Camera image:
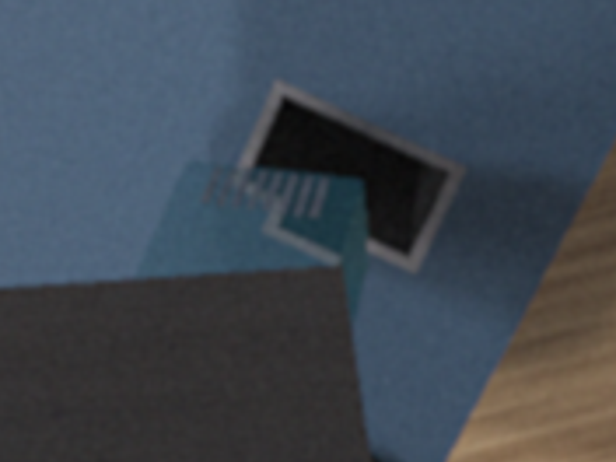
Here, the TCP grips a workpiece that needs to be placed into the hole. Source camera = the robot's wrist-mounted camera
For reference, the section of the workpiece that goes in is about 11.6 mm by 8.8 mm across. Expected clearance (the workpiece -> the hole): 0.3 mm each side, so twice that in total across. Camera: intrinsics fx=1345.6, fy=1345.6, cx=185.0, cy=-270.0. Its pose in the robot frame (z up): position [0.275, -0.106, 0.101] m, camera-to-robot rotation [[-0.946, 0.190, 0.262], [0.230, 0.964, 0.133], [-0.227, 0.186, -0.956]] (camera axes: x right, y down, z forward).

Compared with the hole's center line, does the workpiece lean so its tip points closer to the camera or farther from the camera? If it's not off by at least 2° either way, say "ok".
closer
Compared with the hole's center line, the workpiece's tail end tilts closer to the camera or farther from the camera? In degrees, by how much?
farther, 12°
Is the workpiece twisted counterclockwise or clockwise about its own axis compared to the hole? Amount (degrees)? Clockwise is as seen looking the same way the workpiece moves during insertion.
counterclockwise, 25°
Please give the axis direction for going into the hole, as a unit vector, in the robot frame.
[0.00, 0.00, -1.00]
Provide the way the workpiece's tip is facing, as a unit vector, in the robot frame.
[-0.13, -0.17, -0.98]
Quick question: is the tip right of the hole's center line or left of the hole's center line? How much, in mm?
left, 3.7 mm
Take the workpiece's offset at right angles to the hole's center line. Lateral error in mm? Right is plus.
-3.7 mm
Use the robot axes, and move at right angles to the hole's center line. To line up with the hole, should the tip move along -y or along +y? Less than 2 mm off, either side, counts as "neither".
neither
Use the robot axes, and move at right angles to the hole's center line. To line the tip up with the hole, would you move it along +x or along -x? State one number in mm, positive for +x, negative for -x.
-3.7
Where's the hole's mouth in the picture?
(346, 175)
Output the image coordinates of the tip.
(278, 208)
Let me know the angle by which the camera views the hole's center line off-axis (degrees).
30°
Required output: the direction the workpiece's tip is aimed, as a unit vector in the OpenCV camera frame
[0.30, -0.37, 0.88]
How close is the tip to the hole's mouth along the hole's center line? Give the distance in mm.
5.3 mm
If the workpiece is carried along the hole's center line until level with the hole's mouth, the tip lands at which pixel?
(290, 168)
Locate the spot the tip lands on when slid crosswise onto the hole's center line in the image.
(336, 217)
